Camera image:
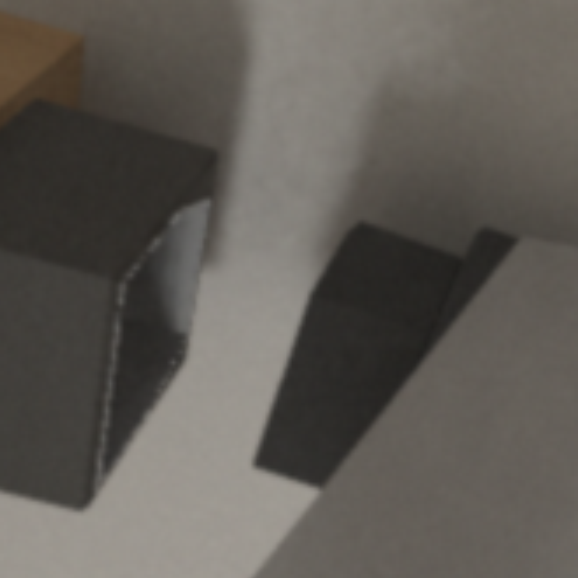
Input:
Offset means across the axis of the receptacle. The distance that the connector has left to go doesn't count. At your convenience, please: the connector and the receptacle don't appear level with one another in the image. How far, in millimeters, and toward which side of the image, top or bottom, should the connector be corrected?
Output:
Toward the bottom, 3 mm
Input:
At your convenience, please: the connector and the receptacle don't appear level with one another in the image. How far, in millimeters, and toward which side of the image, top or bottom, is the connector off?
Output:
Toward the top, 3 mm
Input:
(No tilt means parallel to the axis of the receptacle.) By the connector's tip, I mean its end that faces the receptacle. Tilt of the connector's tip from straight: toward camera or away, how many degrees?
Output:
Toward, 3°
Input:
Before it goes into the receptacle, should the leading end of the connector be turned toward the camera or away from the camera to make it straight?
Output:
away
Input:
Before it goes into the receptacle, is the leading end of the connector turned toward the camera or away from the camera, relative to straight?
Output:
toward
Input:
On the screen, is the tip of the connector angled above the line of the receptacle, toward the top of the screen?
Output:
Yes
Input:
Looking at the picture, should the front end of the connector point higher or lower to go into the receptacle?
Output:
lower
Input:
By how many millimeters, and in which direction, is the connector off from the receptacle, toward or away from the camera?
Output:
6 mm away from the camera
